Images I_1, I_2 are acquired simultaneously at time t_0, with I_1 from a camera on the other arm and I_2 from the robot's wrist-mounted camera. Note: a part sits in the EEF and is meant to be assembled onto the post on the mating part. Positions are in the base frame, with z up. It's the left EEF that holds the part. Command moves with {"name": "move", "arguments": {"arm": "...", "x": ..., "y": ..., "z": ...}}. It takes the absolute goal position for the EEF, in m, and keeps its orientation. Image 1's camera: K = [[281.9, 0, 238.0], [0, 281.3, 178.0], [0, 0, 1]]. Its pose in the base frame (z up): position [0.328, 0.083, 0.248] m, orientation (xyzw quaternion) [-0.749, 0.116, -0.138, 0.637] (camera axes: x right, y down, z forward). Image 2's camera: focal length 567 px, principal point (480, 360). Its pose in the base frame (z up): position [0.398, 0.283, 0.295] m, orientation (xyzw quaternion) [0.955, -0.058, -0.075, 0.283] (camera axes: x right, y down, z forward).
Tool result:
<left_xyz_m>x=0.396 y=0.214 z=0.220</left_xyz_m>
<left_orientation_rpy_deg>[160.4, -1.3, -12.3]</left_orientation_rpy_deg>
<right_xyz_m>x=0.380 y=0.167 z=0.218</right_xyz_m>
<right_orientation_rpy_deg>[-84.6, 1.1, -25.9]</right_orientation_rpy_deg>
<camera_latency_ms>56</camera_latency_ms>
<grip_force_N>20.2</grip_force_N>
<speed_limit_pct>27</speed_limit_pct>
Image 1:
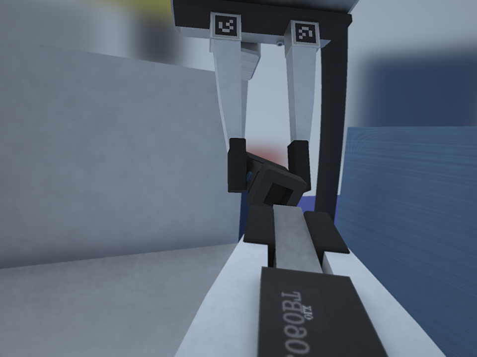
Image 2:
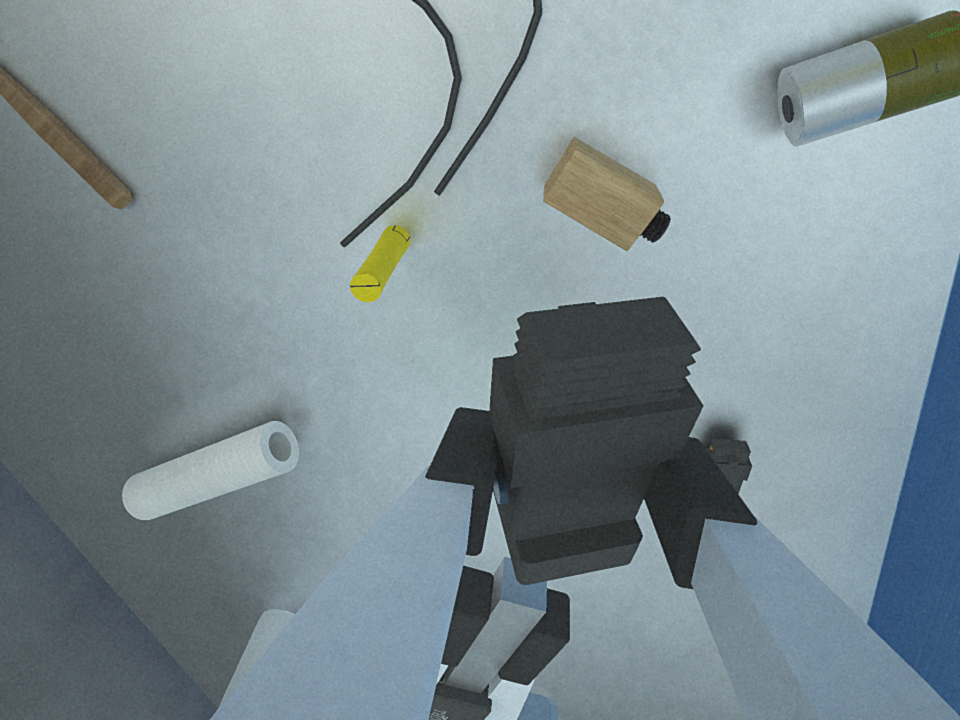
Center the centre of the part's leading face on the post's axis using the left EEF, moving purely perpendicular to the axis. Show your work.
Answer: Now at x=0.396 y=0.214 z=0.220
Move by x=0.002 y=-0.001 z=-0.001
x: 0.396 + 0.002 = 0.398
y: 0.214 - 0.001 = 0.213
z: 0.220 - 0.001 = 0.219
Final answer: {"name": "move", "arguments": {"arm": "left", "x": 0.398, "y": 0.213, "z": 0.219}}
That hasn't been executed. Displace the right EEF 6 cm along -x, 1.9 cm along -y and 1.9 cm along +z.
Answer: {"name": "move", "arguments": {"arm": "right", "x": 0.320, "y": 0.148, "z": 0.237}}
